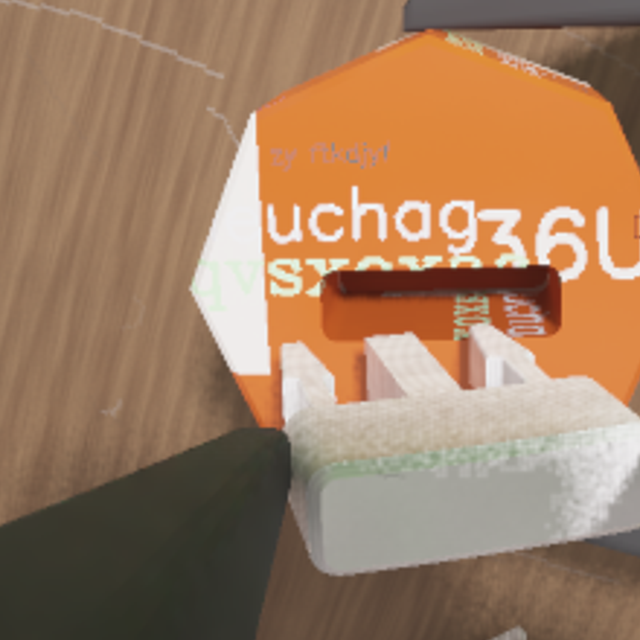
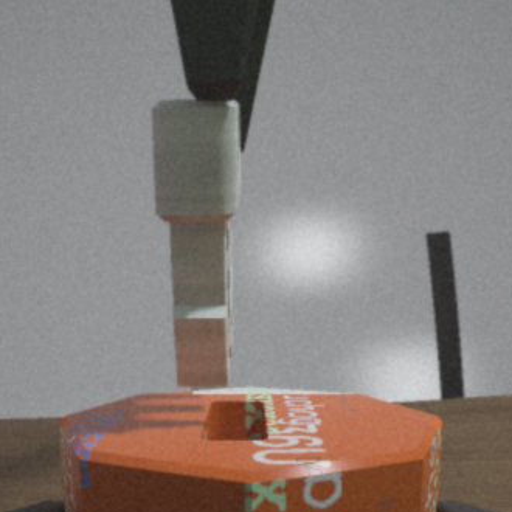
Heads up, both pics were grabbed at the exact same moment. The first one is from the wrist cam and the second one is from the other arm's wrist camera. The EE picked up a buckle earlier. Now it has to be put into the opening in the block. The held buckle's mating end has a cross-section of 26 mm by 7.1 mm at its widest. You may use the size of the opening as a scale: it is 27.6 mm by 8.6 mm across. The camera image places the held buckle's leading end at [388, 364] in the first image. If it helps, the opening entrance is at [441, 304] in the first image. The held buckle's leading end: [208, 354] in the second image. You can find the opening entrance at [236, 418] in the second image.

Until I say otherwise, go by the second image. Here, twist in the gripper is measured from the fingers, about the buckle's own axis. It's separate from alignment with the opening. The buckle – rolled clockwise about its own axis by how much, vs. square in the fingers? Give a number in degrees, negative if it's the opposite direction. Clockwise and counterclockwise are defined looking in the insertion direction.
0
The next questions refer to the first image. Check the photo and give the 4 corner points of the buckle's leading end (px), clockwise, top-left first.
[280, 344], [491, 323], [492, 383], [283, 406]
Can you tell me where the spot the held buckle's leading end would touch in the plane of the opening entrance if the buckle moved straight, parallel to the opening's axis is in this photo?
[393, 341]
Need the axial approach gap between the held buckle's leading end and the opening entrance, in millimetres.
9 mm
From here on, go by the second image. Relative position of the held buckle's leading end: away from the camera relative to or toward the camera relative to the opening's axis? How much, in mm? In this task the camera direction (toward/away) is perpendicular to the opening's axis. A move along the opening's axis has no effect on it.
away, 6 mm
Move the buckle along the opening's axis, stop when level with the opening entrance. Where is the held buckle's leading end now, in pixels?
[208, 410]
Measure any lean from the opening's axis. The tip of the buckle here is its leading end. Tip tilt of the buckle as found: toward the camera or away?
As found, the tip is tilted 16° away from the camera.
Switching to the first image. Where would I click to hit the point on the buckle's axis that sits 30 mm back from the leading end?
[467, 469]
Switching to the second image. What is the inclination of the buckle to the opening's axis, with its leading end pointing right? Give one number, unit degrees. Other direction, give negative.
1
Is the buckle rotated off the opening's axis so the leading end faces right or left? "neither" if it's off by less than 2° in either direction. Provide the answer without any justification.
neither
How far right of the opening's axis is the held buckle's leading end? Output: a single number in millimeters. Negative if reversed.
-4
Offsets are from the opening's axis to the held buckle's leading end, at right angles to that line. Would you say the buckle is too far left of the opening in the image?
Yes
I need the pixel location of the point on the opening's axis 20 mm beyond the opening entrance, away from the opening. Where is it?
[236, 278]
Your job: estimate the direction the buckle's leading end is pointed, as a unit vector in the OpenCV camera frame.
[0.01, 0.92, 0.38]
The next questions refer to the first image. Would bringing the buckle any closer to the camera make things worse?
No
